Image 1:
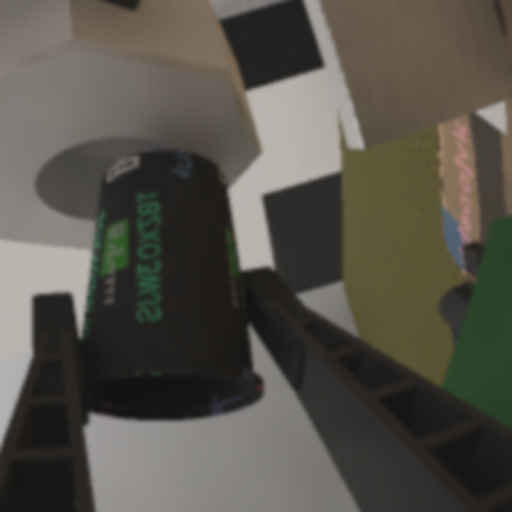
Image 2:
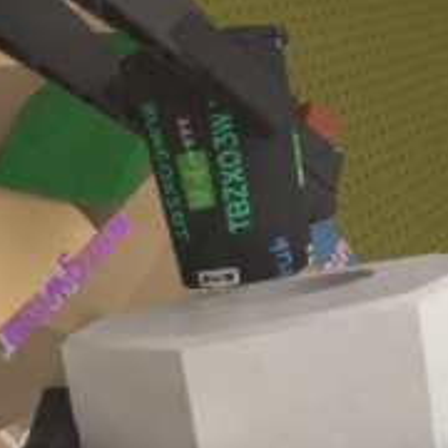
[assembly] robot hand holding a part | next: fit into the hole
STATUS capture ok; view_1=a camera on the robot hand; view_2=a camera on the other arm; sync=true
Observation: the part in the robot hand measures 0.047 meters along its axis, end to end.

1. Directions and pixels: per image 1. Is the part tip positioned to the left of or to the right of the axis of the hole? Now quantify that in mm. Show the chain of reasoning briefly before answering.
Tip at x=163, y=189, hole at x=112, y=183
Gap along the axis ≈ 4.3 mm
Pushed straight in, it lands at x=161, y=173
Its miss has a component of 49.5 px to the right
Scale that way ≈ 4.45 px/mm
Offset = 49.5 / 4.45 = 11.1 mm
So: Right, 11.1 mm
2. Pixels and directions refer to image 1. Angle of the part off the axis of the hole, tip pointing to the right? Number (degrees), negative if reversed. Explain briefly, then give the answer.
Tip at x=163, y=189
30 mm back along its center line: x=165, y=316
If it were straight, that would be at x=181, y=318
The difference has a component of 16.4 px to the left
At about 5.18 px/mm, that's 16.4 / 5.18 = 3.2 mm
Its back end leans asin(3.2 / 30) = 6° that way, so its tip points to the right
So: 6
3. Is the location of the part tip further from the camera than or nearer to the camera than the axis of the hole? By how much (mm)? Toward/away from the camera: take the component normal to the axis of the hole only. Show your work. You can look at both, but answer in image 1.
Image 1: tip at x=163, y=189, hole at x=112, y=183
Image 2: tip at x=248, y=270, hole at x=286, y=288
Let g be the gap along the axis, d the offset away from image 1's camera, and s the offset to the right in image 1
s ≈ 11.1 mm
In image 1 it looks 2.4 mm out along the axis: 0.85 g + 0.53 d - 0.03 s = 2.4
In image 2 it looks -7.2 mm across the axis (right is positive): 0.85 d - 0.52 s = -7.2
Solving: g = 4.3 mm, d = -1.7 mm
So: Nearer, 1.7 mm
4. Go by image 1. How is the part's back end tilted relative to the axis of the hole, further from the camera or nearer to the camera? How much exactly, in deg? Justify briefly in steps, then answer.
Tip at x=163, y=189
30 mm back along its center line: x=165, y=316
If it were straight, that would be at x=181, y=318
The difference has a component of 3.2 px nearer to the camera
At about 1.62 px/mm, that's 3.2 / 1.62 = 2.0 mm
Its back end leans asin(2.0 / 30) = 4° that way, so its tip points further from the camera
So: Nearer, 4 degrees
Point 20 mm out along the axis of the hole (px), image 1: x=120, y=263
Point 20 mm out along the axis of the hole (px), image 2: x=267, y=187
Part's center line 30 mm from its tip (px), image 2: x=220, y=128
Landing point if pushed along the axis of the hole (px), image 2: x=251, y=290
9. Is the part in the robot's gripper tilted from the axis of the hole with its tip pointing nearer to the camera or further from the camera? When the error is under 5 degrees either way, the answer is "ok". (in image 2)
Further
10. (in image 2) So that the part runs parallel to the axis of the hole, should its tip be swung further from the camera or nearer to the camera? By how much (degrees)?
Nearer, 7 degrees
